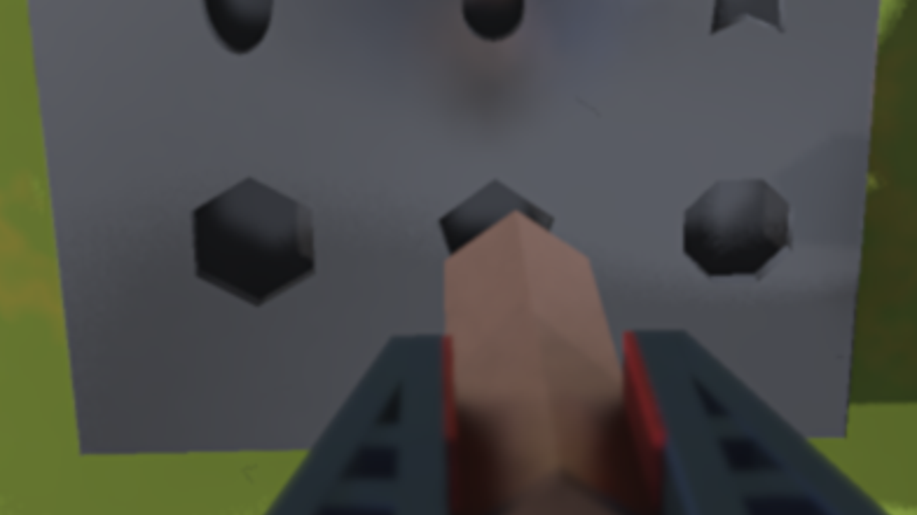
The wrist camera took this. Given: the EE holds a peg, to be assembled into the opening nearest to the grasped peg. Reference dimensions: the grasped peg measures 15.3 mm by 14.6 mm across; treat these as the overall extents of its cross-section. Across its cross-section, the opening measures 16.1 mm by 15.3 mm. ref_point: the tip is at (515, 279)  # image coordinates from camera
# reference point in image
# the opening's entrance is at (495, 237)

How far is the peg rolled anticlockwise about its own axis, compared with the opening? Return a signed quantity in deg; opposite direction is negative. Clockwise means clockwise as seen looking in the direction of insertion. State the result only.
0.0
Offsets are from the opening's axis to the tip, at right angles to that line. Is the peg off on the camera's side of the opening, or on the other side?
the camera's side
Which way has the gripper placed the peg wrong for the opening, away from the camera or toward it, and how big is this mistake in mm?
Toward the camera, 10.0 mm.
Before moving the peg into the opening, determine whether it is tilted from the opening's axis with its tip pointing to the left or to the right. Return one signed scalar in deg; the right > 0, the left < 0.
0.0
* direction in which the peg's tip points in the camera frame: [-0.01, -0.32, 0.95]
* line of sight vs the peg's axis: 21.9°
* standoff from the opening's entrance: 41.1 mm
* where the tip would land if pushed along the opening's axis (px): (498, 166)
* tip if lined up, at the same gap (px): (511, 365)
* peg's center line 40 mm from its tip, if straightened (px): (543, 461)
